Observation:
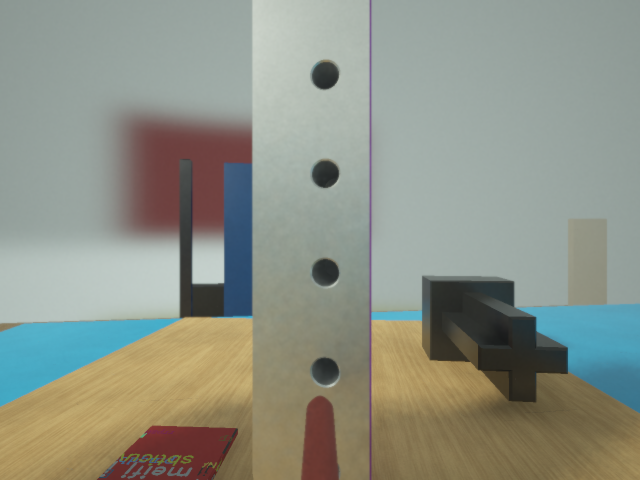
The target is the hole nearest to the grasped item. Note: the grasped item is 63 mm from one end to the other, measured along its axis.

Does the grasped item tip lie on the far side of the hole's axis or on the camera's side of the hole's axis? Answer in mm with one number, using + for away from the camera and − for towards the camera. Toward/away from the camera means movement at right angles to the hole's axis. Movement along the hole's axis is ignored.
4
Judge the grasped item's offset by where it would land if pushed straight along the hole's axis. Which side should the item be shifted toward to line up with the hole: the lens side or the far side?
the lens side
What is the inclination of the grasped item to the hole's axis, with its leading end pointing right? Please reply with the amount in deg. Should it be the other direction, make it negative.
-7
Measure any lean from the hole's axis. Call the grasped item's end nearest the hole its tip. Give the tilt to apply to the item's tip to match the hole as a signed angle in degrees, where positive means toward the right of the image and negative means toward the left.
+7°
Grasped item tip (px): (319, 403)
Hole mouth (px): (325, 372)
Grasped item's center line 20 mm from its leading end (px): (319, 459)
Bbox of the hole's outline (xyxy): [311, 358, 338, 385]
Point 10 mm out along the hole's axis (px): (319, 389)
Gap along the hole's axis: 7 mm
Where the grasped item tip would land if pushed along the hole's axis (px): (324, 389)
